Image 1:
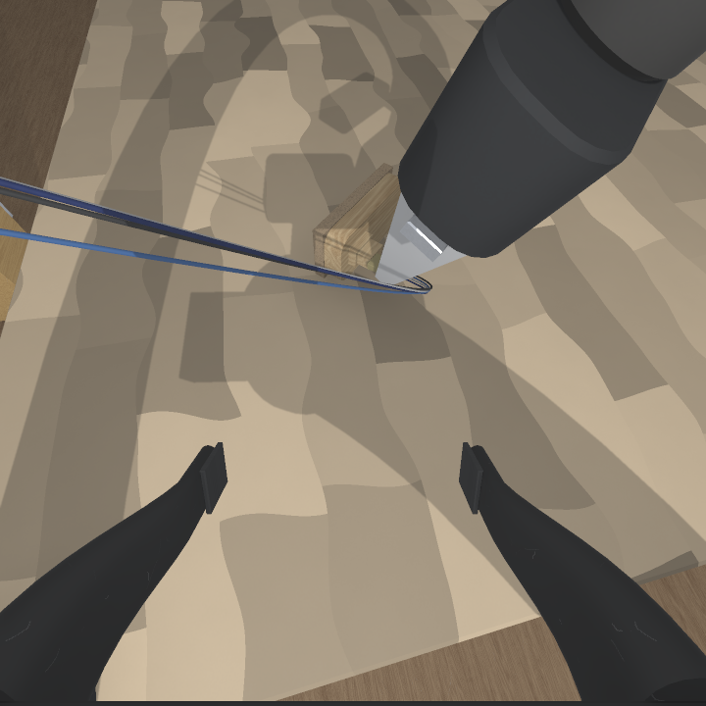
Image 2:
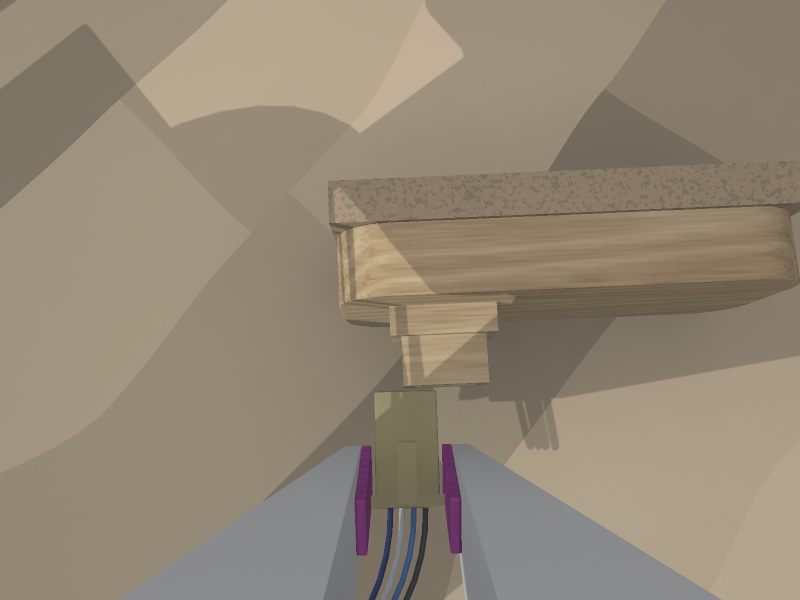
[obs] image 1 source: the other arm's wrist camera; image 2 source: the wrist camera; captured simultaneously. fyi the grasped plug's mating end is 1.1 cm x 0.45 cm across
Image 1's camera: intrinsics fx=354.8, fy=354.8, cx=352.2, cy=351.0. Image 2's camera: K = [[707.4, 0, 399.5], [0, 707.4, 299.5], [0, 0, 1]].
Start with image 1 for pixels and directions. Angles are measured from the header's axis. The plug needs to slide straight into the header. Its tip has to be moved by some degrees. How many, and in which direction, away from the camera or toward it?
7 degrees, toward the camera.
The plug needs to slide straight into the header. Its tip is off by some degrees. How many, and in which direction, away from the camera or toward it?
7 degrees, away from the camera.
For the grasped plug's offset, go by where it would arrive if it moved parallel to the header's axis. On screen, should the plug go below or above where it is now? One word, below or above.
above
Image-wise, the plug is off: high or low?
Low
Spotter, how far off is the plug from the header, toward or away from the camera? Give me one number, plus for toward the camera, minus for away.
+7.8 mm
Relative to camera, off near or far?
Near
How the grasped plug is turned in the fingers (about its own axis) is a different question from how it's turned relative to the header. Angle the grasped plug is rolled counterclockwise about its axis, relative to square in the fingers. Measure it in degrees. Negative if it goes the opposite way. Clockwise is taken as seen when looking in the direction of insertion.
0
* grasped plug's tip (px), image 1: [371, 260]
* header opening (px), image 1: [375, 257]
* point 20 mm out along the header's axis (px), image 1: [403, 271]
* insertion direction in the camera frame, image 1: [-0.83, -0.50, 0.24]
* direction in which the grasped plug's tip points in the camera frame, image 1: [-0.82, -0.44, 0.37]
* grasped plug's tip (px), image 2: [405, 392]
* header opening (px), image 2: [445, 385]
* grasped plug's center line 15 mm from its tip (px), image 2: [407, 478]
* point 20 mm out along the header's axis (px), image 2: [451, 496]
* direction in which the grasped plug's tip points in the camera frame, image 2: [-0.02, -0.95, 0.32]
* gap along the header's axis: 1.2 mm
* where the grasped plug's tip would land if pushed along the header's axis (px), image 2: [405, 386]
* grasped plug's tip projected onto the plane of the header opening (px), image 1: [370, 260]
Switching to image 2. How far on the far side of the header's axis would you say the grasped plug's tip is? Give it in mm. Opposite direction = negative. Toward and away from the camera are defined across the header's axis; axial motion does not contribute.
-4.0
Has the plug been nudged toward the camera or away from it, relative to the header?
Toward it
